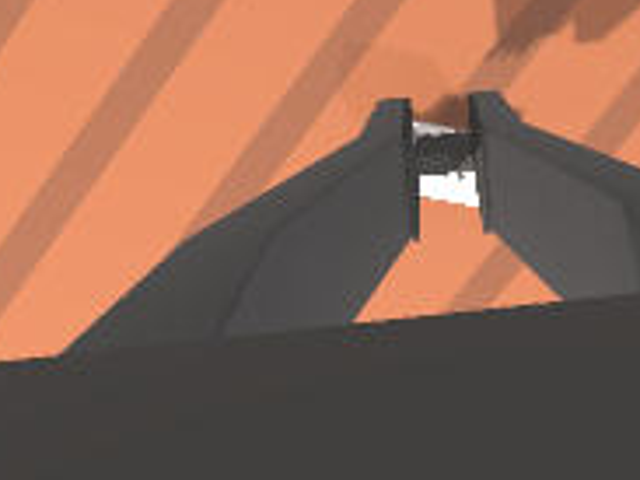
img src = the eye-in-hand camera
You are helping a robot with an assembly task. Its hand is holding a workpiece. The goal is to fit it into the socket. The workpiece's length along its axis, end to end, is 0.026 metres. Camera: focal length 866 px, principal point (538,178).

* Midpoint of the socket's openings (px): (446,174)
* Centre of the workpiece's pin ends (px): (442,134)
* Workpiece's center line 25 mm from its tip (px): (445,163)
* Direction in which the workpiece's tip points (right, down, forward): [-0.12, -0.28, 0.95]

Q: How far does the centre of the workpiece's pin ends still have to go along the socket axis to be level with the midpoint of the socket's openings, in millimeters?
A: Can't tell exactly at this size: roughly 5 to 26 mm. A closer look would help.
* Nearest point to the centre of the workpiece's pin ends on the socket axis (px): (447,183)
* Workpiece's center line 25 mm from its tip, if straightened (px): (445,164)
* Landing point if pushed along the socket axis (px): (441,126)

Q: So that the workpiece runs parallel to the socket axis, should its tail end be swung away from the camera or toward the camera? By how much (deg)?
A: Away, 1 deg

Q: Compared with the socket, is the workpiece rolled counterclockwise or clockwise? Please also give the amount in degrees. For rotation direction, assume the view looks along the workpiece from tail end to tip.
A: Counterclockwise, 17 deg

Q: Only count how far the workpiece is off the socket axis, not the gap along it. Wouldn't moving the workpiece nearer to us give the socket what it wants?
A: No

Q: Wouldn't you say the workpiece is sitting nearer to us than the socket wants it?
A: Yes

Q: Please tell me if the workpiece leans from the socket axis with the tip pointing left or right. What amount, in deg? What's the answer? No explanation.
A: 0 deg
